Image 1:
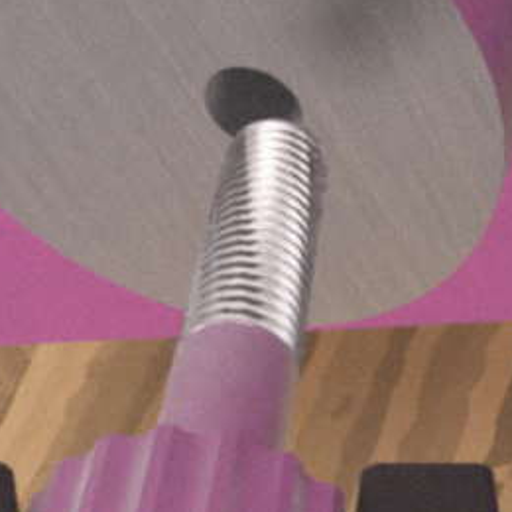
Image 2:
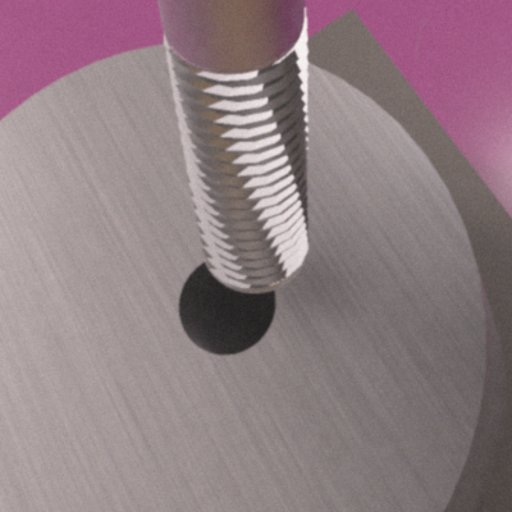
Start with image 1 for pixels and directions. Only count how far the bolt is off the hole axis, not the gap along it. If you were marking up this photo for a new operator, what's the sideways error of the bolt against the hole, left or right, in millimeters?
Right, 5 mm
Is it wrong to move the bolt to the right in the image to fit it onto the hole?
Yes
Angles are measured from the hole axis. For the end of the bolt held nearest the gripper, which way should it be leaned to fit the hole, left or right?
left
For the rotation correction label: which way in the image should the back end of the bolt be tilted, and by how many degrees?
Left, 7°
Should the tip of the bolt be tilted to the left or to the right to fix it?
The tip should be tilted to the right.
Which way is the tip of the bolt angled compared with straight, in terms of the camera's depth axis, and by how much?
Away from the camera, 19°
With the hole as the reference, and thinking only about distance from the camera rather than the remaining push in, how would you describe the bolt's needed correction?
Further from the camera
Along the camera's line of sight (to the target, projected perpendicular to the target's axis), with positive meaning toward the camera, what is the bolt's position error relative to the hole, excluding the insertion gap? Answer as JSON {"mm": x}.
{"mm": 6}
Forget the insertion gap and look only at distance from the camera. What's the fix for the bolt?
Move it away from the camera.
